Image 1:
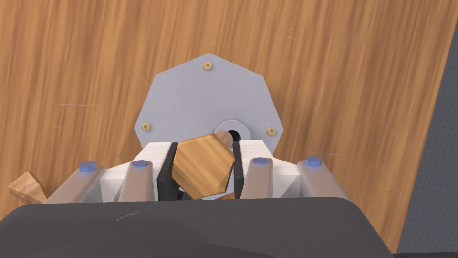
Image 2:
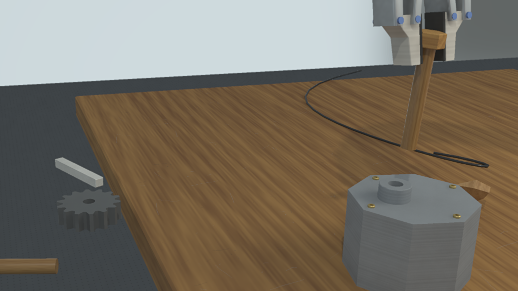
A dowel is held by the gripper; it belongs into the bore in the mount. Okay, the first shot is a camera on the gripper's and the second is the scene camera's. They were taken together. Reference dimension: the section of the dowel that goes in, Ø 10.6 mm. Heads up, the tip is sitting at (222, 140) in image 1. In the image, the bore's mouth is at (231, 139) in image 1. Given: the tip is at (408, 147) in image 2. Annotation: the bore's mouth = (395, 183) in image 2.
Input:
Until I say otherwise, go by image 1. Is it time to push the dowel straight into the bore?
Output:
Not yet. Tilt the dowel's tail end 4 deg to the right and 2 deg toward the bottom of the picture, pivoting on its tip. Move the dowel 5.2 mm to the right and 3.1 mm toward the bottom of the picture. Then push it straight in.
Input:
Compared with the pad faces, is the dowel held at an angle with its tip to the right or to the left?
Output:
Right
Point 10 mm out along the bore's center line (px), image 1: (232, 141)
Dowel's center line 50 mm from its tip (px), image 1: (212, 154)
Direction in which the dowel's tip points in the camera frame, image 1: [0.07, -0.08, 0.99]
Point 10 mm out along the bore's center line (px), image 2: (396, 170)
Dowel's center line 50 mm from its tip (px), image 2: (421, 77)
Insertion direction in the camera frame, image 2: [-0.03, 0.95, 0.32]
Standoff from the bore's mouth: 26.8 mm
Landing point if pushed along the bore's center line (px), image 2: (404, 183)
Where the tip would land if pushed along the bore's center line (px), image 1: (223, 134)
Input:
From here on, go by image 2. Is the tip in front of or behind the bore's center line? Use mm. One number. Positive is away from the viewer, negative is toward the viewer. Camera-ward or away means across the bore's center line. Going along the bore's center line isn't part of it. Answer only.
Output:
+1.6
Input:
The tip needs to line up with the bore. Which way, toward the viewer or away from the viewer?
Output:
Toward
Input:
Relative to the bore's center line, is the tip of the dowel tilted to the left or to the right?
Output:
Left
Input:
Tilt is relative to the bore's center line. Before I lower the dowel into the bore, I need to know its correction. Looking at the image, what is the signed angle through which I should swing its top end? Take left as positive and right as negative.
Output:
4°
